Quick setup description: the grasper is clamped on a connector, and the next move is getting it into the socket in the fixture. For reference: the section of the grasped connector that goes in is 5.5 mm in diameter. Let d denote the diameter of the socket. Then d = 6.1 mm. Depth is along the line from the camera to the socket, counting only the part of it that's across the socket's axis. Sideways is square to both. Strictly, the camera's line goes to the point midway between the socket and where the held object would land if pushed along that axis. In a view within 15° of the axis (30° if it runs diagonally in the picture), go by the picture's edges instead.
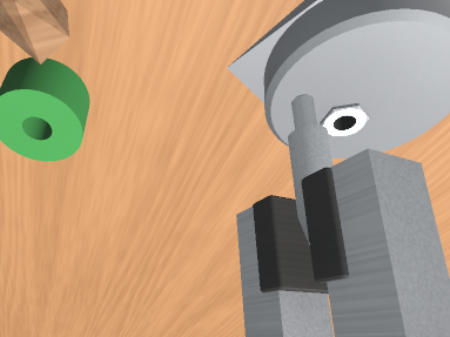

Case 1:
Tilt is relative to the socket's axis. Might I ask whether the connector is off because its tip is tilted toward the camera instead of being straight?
Yes

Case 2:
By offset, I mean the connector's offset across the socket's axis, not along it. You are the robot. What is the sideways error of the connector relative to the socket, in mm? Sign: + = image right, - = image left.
-9.8 mm

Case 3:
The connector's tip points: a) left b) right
a

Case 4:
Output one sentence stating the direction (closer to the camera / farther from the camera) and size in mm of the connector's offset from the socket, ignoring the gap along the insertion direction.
The connector is 16.3 mm closer to the camera.
